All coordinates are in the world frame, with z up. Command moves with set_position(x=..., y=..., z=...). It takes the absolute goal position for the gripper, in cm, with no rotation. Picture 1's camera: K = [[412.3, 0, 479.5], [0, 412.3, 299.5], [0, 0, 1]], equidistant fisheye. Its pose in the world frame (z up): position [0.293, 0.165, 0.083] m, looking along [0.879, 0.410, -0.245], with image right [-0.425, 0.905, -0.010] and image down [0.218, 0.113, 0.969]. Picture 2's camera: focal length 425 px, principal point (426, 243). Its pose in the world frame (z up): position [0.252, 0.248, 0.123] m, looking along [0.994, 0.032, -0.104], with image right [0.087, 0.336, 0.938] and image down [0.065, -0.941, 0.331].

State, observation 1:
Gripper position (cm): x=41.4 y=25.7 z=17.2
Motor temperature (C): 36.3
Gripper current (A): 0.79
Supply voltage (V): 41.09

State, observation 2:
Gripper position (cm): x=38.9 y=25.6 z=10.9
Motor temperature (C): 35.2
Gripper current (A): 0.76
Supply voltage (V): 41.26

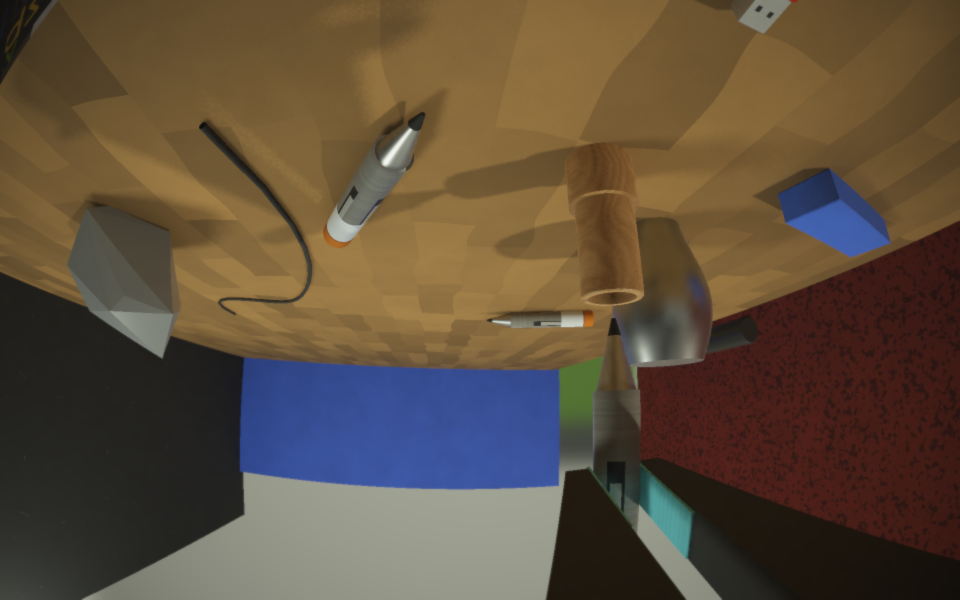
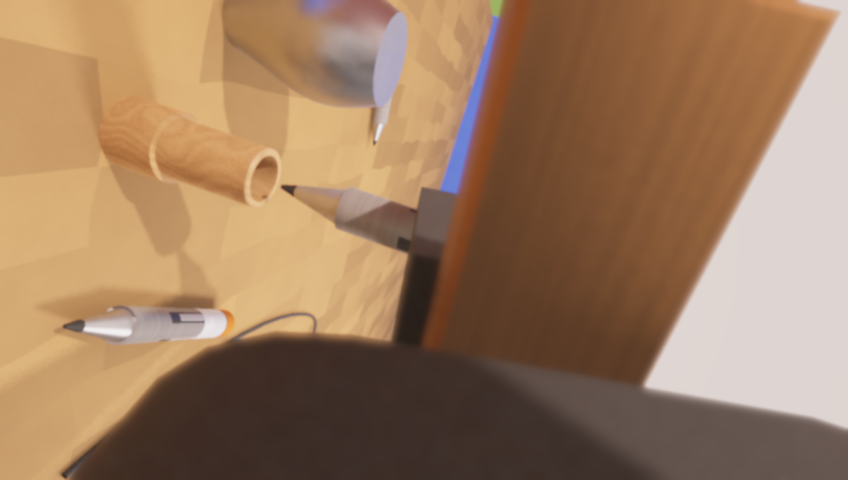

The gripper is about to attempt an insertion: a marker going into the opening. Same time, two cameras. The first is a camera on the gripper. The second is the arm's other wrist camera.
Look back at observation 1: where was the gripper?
x=41.4 y=25.7 z=17.2

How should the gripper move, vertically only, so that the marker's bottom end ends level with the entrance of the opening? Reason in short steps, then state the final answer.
Now at x=38.9 y=25.6 z=10.9
Move by x=0.0 y=0.0 z=-0.7
x: 38.9 + 0.0 = 38.9
y: 25.6 + 0.0 = 25.6
z: 10.9 - 0.7 = 10.2
=> set_position(x=38.9, y=25.6, z=10.2)
